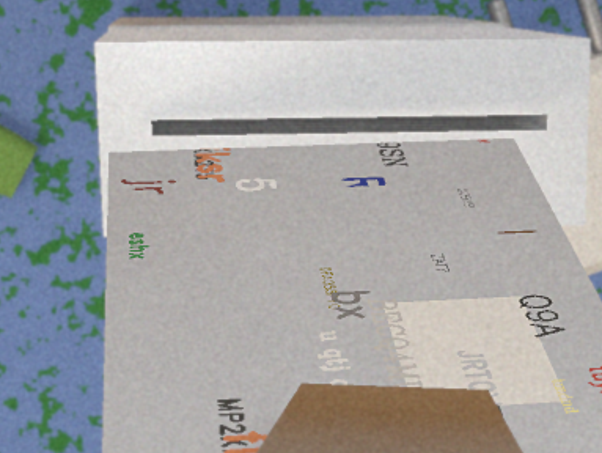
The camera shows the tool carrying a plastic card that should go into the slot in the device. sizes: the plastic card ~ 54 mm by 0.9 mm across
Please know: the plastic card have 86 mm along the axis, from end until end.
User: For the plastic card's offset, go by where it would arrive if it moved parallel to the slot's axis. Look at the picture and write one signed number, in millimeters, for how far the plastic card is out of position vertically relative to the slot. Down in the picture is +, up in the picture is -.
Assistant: +2 mm

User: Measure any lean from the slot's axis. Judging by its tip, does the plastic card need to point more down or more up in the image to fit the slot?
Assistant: down

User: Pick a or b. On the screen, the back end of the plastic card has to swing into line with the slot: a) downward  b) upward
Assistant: b

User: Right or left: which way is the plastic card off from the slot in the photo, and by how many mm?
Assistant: Left, 6 mm

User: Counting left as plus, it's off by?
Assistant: 6 mm
